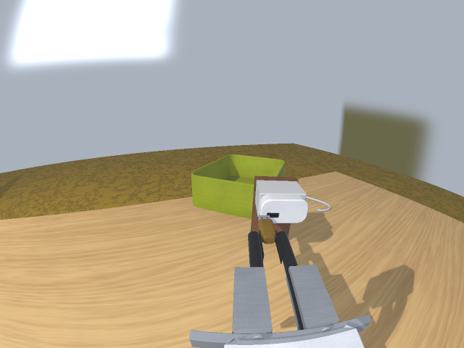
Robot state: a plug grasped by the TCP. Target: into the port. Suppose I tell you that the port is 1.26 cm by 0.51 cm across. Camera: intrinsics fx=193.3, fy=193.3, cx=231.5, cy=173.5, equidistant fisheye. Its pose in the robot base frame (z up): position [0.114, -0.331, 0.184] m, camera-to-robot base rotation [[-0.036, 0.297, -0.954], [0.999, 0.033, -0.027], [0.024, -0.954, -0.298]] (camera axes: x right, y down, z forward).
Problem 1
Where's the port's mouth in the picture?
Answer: [272, 215]
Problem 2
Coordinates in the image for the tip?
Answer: [263, 216]
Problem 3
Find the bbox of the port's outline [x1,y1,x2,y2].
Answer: [266, 213, 278, 217]
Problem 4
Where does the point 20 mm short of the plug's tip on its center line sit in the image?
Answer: [266, 227]
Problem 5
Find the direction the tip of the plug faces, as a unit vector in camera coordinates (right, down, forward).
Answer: [0.03, -0.30, 0.95]
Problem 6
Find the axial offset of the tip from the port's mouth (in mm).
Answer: 3.8 mm
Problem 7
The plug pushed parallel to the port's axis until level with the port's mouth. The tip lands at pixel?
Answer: [263, 215]
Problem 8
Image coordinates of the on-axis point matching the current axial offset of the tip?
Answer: [273, 217]
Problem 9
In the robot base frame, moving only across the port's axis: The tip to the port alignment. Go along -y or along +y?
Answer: +y
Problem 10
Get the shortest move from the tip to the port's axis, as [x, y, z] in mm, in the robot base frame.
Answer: [0.0, 10.3, 0.0]
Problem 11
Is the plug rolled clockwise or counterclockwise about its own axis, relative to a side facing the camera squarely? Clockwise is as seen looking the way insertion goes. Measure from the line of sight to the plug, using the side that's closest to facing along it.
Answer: clockwise
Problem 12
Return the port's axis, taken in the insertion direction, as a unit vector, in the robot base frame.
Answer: [-1.00, 0.00, 0.00]
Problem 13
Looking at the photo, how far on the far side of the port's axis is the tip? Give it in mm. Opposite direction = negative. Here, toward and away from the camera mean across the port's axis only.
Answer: -3.3
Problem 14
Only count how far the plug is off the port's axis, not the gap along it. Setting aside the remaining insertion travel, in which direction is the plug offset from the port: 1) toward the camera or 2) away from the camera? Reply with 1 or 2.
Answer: 1
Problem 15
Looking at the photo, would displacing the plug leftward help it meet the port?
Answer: No
